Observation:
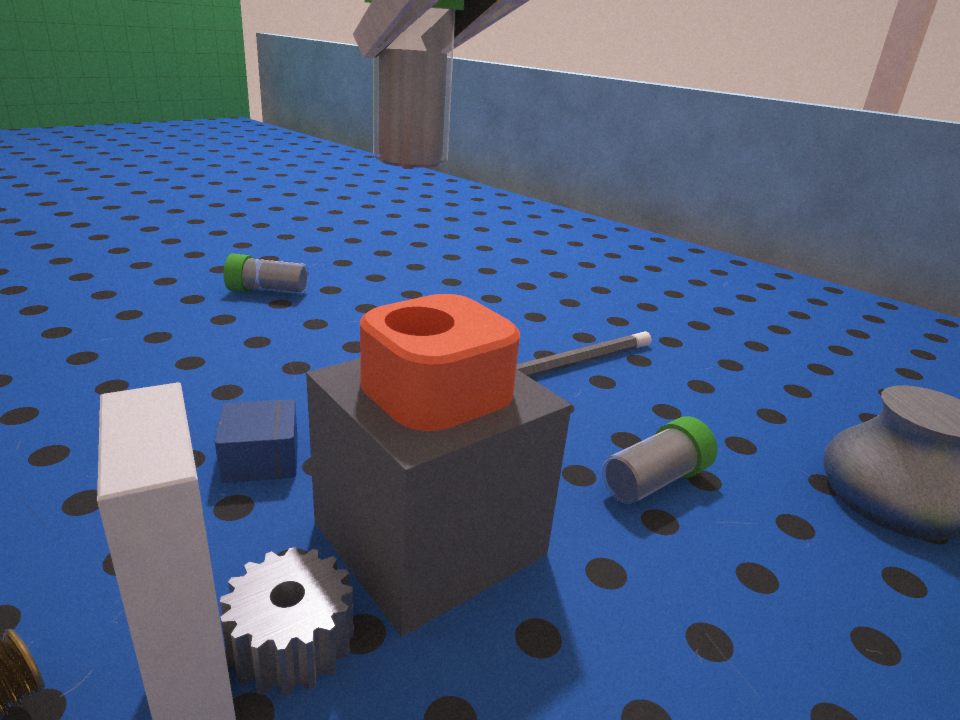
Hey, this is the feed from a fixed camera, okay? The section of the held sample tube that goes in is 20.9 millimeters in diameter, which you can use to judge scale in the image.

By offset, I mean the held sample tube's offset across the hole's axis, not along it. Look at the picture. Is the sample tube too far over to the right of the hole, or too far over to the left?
left
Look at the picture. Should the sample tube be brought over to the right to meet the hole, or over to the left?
right
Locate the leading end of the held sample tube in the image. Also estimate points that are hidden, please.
(410,160)
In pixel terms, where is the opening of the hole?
(419,320)
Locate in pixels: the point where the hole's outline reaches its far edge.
(419,306)
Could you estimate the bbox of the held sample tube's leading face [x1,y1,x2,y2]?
[377, 153, 443, 167]
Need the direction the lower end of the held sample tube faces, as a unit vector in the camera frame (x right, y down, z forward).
[-0.07, 0.89, 0.46]
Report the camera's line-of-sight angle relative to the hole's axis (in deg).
65°
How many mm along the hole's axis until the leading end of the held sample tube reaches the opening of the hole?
49.0 mm
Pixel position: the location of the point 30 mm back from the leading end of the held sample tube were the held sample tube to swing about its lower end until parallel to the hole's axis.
(413,43)
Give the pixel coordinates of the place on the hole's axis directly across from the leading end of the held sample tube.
(425,162)
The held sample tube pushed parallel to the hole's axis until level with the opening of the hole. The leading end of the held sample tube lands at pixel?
(406,318)
